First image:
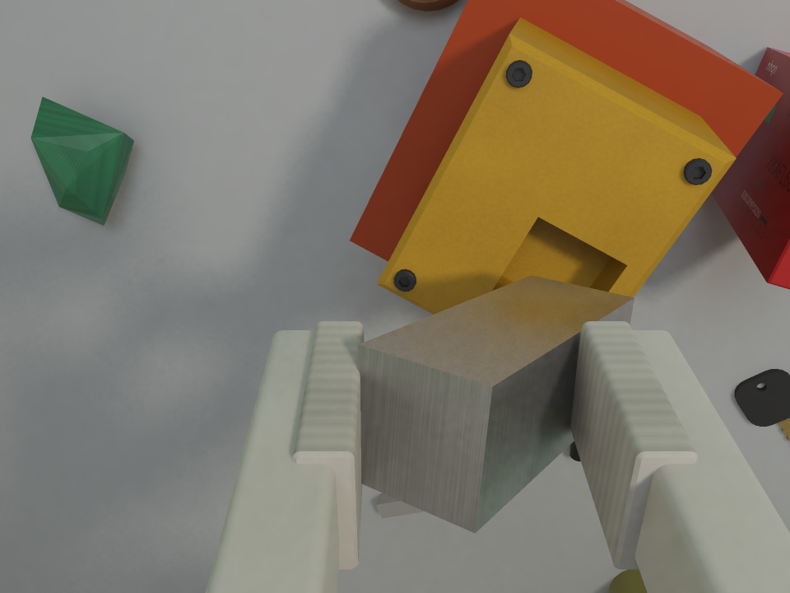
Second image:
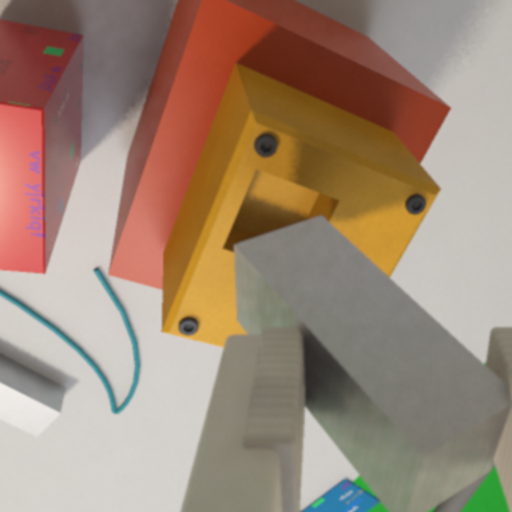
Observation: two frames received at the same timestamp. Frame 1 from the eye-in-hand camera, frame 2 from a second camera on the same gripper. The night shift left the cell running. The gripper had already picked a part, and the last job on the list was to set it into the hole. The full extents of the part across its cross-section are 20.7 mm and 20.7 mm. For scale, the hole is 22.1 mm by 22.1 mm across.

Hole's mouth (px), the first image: [555, 281]
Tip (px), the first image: [573, 336]
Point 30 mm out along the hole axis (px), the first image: [554, 344]
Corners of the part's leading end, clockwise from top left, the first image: [531, 275], [634, 297], [617, 400], [519, 371]
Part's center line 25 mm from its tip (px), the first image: [518, 371]
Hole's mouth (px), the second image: [280, 224]
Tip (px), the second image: [278, 268]
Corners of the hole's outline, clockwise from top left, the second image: [256, 169], [339, 200], [302, 274], [222, 248]
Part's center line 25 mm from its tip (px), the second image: [346, 341]
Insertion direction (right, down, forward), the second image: [-0.20, -0.55, 0.81]
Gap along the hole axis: 23.2 mm
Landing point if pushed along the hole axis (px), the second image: [265, 220]
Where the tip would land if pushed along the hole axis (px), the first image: [572, 289]

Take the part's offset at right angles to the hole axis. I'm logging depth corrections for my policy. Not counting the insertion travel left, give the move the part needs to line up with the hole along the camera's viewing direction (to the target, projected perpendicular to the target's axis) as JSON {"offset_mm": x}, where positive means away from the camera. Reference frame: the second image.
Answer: {"offset_mm": 2.3}

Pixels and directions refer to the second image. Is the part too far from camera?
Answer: No

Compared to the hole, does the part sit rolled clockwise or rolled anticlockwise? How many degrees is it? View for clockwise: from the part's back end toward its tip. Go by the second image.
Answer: 26 degrees anticlockwise

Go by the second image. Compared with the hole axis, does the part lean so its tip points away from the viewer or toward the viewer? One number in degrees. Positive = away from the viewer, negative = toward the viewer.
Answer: -15

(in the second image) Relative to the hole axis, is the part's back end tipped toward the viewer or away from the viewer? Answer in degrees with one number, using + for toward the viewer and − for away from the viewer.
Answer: -15

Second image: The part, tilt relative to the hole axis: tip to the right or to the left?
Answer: Left

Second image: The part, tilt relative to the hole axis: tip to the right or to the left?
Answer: Left

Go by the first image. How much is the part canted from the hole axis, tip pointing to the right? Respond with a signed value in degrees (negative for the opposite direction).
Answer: +22

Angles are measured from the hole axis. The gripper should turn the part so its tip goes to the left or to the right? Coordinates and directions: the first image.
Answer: So the tip goes to the left.
